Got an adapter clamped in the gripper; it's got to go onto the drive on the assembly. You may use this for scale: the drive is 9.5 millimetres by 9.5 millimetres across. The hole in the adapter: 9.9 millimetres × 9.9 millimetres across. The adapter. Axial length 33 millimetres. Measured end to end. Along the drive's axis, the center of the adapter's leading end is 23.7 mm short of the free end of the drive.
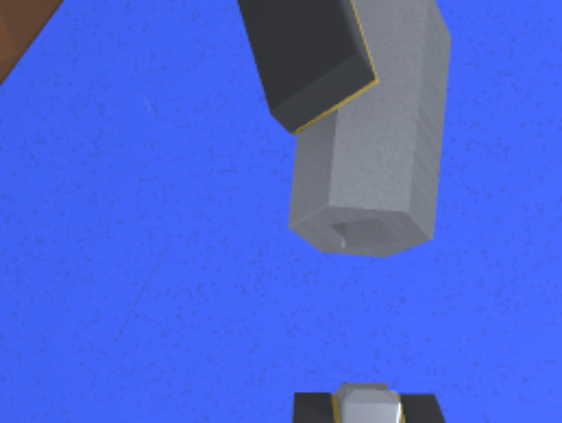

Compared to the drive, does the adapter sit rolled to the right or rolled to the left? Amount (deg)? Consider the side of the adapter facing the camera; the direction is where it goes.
33.9° left
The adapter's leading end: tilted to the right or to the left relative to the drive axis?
Left
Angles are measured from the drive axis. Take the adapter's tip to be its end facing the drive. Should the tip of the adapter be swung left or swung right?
It should be swung right.
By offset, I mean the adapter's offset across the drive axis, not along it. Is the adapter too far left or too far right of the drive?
left
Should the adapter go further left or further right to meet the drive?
right
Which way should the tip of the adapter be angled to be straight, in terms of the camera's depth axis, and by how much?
Away from the camera, 19.6°
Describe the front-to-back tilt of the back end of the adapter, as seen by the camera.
Leaning away from the camera
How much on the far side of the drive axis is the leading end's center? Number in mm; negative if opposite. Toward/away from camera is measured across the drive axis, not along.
1.1
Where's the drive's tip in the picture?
(367, 386)
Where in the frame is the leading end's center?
(360, 234)
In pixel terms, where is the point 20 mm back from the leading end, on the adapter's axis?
(371, 109)
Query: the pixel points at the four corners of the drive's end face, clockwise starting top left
(340, 381), (386, 381), (396, 391), (347, 390)
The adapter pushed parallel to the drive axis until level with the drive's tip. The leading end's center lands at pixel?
(351, 384)
